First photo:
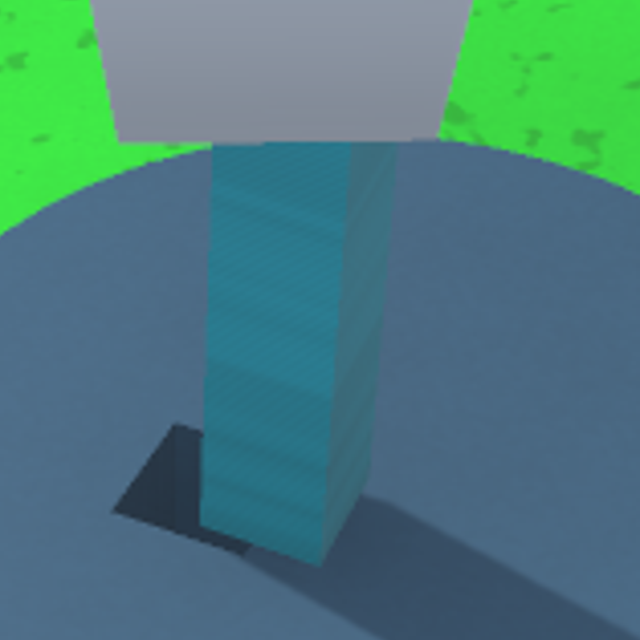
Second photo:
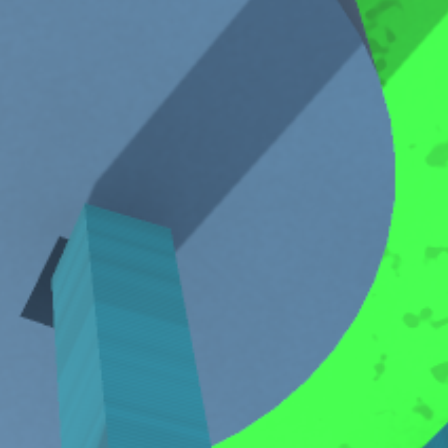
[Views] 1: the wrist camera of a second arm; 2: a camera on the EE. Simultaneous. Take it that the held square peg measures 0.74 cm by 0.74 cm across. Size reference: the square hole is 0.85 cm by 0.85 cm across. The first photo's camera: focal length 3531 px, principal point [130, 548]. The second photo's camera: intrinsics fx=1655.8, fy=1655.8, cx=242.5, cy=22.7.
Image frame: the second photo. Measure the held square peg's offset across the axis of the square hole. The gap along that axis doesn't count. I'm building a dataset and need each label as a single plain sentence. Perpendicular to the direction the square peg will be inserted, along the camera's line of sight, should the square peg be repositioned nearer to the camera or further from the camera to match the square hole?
It should be repositioned further from the camera.

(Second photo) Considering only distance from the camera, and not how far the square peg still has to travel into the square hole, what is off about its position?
It is too close to the camera

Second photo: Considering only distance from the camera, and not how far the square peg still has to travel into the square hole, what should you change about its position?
Move it farther from the camera

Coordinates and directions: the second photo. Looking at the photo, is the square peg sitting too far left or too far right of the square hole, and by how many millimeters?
Too far right, 1.8 mm

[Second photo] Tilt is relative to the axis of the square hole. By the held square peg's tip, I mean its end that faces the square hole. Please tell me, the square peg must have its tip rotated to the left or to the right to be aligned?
To the right.

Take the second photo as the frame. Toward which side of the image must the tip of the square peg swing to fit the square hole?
Right
